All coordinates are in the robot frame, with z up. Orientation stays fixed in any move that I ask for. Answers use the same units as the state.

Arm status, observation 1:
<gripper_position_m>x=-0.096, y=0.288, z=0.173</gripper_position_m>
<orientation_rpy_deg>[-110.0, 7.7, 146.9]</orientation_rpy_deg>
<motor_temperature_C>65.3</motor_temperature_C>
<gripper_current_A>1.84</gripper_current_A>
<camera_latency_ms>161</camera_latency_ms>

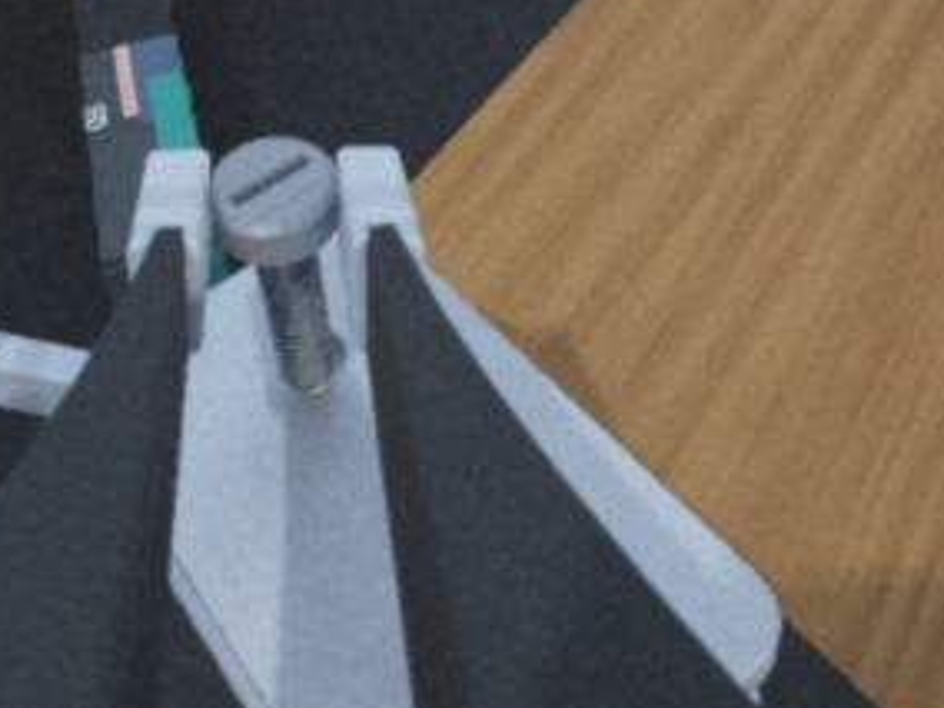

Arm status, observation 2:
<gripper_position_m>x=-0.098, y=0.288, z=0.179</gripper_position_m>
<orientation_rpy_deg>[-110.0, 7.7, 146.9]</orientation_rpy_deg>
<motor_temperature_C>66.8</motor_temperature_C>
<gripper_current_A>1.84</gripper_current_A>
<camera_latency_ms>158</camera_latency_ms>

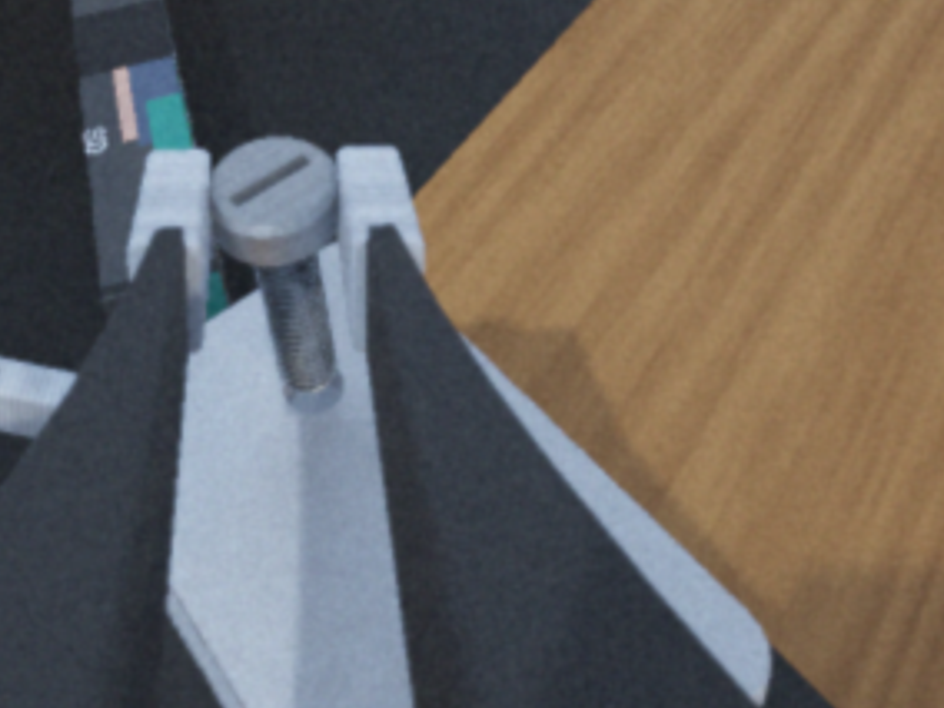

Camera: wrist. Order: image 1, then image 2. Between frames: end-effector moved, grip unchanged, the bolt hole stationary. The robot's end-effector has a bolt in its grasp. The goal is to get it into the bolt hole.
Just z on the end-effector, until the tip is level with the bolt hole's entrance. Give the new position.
x=-0.098, y=0.288, z=0.170
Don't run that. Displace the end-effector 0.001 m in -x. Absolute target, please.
x=-0.099, y=0.288, z=0.179
